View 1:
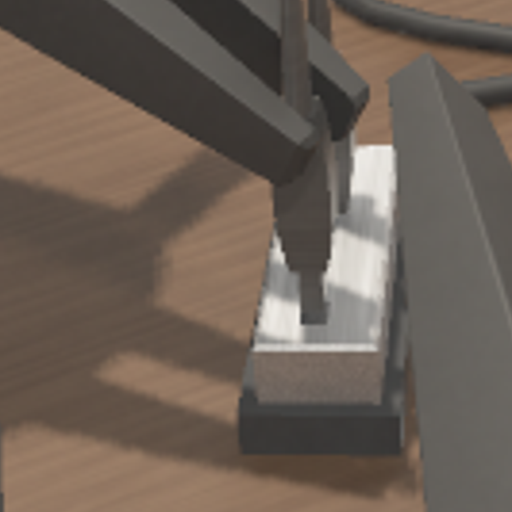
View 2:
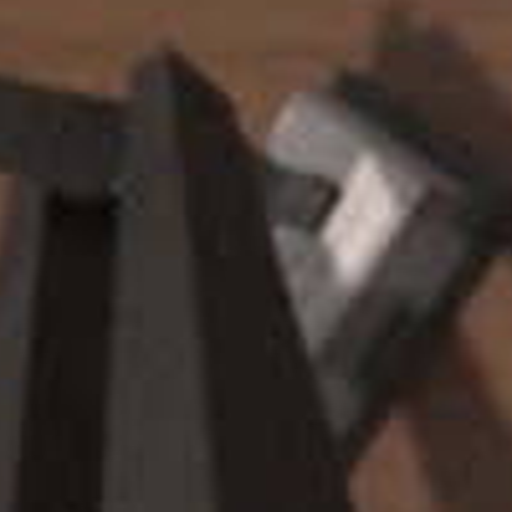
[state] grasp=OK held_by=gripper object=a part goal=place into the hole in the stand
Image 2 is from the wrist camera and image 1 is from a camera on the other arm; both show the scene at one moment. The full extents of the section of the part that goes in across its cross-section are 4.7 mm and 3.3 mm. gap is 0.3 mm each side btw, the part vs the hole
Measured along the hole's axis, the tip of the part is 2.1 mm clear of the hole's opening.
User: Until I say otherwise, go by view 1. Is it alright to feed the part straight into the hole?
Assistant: Yes. It's lined up and straight, so slide it straight in.
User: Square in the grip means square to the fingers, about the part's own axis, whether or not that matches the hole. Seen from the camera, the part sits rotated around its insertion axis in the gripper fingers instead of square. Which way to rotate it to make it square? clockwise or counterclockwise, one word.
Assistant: clockwise
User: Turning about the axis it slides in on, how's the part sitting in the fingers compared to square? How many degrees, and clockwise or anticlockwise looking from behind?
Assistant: 28 degrees anticlockwise
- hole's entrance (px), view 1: (314, 313)
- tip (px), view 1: (313, 301)
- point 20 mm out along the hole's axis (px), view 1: (305, 193)
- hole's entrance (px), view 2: (317, 205)
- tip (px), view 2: (306, 201)
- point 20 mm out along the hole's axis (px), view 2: (203, 175)
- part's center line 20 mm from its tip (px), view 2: (189, 171)
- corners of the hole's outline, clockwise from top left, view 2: (318, 170), (347, 192), (317, 239), (288, 217)
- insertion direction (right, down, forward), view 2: [0.59, 0.12, 0.80]
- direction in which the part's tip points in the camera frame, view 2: [0.59, 0.12, 0.80]
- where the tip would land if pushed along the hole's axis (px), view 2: (318, 204)
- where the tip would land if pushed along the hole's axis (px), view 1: (314, 313)
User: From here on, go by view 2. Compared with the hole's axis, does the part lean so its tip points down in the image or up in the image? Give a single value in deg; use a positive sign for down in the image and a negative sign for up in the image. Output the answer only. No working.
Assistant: 0
